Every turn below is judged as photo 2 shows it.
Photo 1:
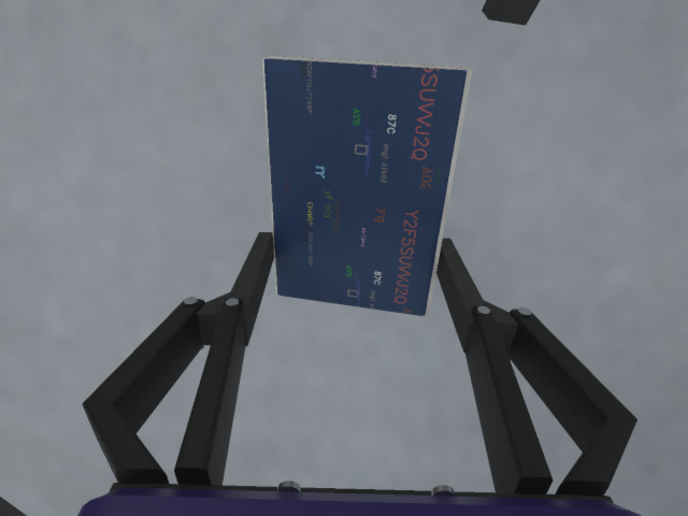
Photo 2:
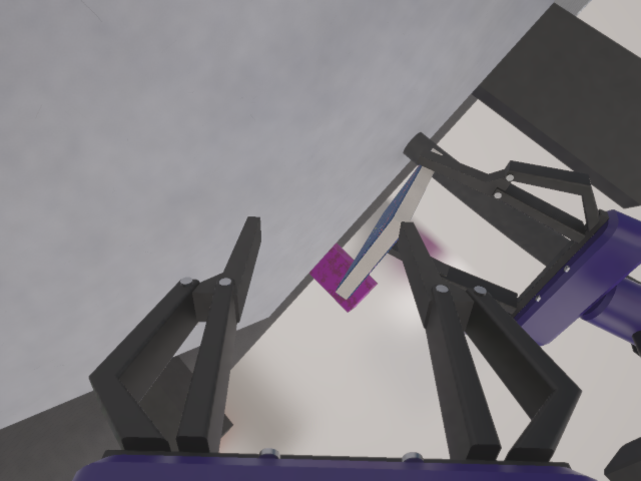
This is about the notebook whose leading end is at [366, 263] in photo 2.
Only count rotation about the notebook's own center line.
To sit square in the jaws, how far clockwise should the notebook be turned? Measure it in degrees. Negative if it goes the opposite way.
-10.3
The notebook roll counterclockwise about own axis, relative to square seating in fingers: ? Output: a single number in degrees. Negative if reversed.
-10.3
